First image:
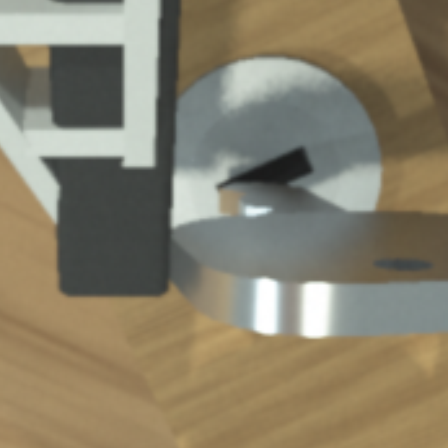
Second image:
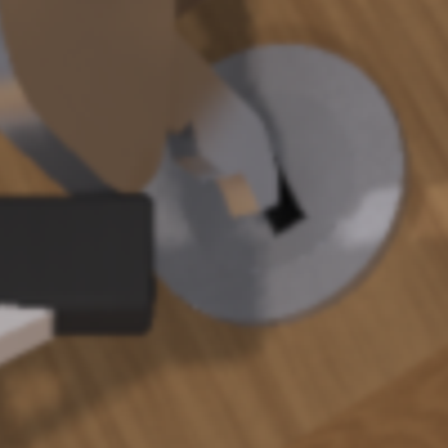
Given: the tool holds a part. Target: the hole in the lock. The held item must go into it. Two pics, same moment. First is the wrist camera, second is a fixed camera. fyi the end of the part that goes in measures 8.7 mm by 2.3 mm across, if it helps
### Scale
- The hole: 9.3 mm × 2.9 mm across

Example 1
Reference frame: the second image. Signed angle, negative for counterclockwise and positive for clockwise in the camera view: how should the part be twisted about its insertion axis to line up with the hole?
-25°

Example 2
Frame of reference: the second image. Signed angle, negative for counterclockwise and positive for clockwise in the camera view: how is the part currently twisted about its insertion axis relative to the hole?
25°

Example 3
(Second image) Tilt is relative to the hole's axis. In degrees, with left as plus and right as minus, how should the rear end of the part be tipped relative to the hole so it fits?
-5°

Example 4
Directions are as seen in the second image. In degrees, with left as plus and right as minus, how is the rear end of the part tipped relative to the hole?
+5°

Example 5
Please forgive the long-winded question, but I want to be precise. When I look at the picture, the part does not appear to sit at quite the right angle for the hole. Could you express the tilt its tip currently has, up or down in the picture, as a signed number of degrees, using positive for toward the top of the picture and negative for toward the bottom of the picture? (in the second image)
-9°

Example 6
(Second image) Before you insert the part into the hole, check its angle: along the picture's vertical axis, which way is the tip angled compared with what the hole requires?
Down

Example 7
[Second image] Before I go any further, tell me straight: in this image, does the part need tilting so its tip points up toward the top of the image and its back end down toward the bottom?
Yes

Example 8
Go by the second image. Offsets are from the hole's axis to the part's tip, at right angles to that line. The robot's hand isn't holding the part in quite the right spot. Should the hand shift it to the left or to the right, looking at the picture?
It should shift it to the left.

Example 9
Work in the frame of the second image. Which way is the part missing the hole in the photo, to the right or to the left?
It's missing it to the right.

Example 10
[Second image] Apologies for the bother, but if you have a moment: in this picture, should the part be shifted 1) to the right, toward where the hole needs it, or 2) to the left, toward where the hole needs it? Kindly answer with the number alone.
2

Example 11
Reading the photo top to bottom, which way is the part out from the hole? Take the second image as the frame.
Toward the bottom

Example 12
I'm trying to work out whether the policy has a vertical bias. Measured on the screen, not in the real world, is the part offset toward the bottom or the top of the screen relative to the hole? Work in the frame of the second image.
Bottom
